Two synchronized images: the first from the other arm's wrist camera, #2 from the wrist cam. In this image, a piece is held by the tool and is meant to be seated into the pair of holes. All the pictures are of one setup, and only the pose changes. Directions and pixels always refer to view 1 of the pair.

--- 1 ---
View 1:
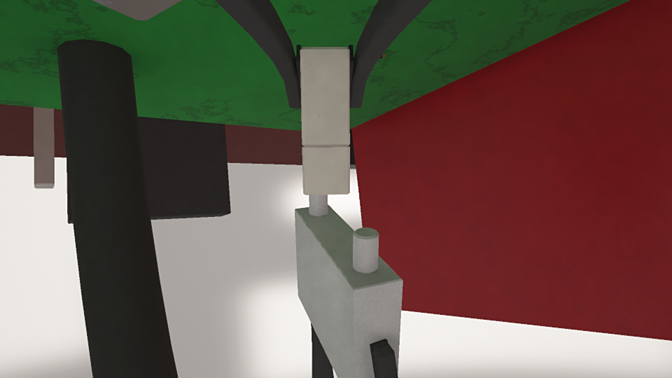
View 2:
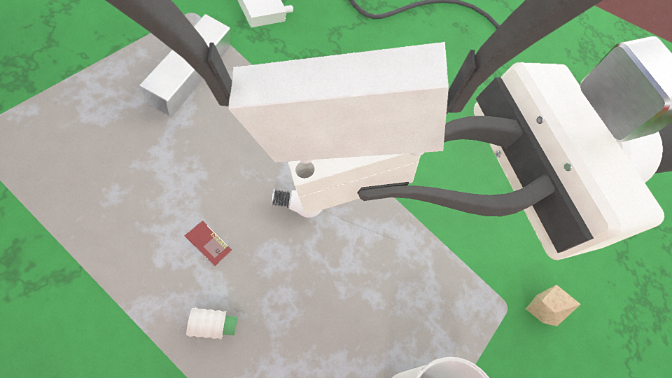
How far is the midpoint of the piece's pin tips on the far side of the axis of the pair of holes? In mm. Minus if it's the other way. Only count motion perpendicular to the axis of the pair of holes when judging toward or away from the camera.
-1
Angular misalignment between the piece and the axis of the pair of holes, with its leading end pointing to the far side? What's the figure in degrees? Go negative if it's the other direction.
-9
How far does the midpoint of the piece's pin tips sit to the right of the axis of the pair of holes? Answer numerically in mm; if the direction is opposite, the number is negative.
4
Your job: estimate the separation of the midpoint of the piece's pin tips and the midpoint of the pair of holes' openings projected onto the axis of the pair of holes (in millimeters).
9

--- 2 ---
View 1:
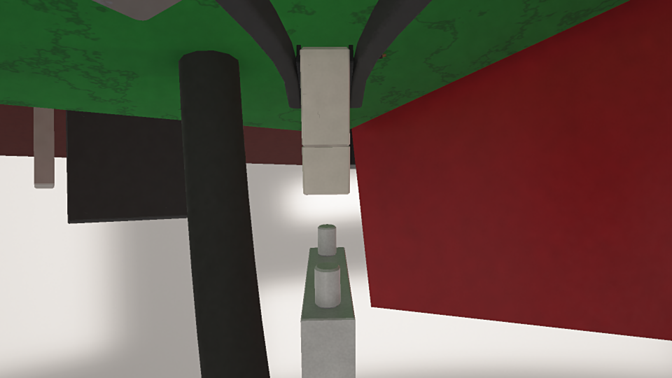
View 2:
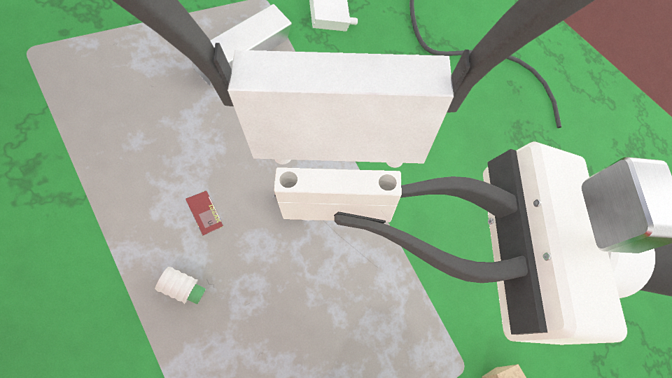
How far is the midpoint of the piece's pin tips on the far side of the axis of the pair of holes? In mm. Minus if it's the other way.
0
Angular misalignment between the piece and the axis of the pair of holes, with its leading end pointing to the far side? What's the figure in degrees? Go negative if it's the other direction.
0
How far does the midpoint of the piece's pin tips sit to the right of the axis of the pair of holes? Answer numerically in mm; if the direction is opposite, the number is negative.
0
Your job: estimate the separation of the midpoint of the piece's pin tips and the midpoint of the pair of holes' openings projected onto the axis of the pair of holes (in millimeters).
22

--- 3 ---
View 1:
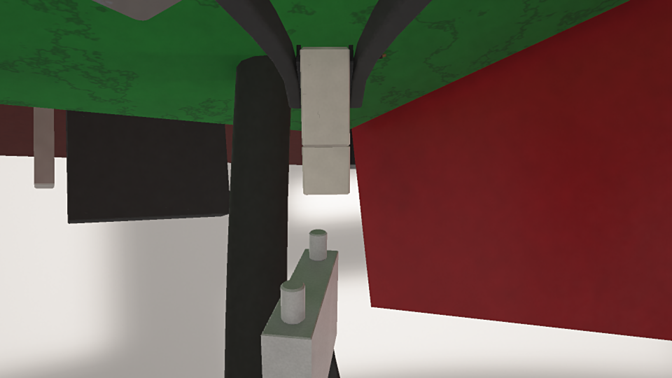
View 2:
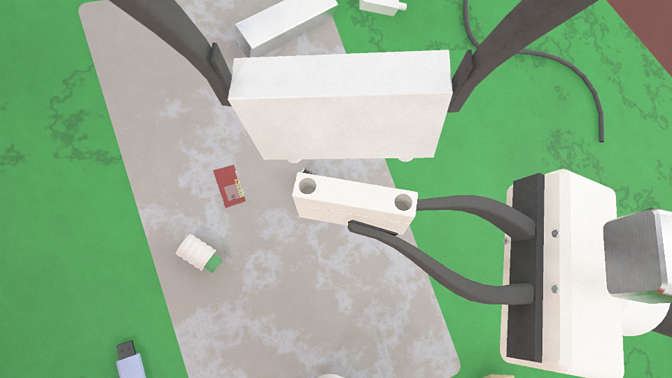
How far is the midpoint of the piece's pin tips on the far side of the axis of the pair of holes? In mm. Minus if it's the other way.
5
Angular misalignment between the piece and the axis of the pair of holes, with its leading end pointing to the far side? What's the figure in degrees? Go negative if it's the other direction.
-5
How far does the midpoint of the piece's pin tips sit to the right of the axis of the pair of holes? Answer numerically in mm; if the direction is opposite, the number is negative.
-7
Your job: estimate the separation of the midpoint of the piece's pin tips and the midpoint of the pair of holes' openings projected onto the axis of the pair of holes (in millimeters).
28

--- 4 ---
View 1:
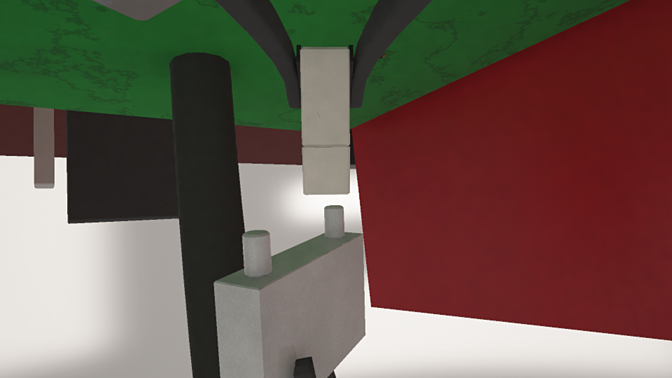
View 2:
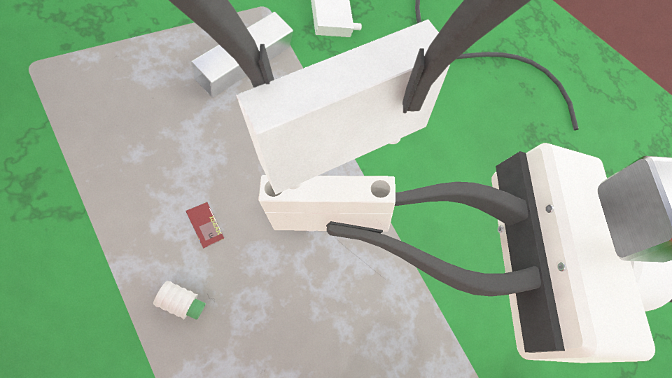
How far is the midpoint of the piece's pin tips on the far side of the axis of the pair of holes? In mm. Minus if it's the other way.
-7
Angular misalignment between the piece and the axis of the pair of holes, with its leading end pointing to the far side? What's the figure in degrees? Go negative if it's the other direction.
3
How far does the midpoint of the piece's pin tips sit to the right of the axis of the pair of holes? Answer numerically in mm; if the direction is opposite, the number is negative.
-9
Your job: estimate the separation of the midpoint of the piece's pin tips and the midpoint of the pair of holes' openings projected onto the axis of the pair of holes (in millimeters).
11

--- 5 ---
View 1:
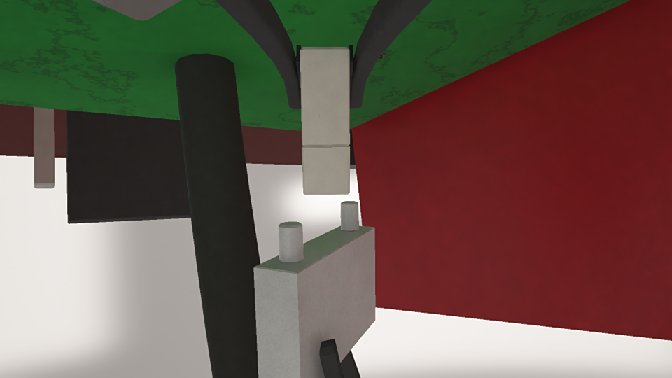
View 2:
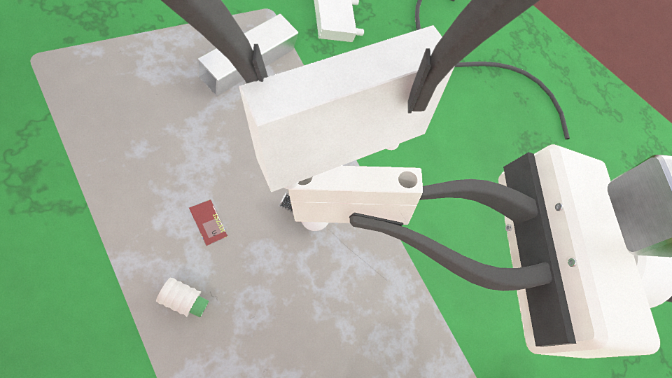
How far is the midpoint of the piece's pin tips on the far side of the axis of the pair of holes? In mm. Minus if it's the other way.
7
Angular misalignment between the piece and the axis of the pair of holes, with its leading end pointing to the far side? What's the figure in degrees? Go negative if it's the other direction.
2
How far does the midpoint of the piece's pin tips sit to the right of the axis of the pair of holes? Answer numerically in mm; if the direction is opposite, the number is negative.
-1
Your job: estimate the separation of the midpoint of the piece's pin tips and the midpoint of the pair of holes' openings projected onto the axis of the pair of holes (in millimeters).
12
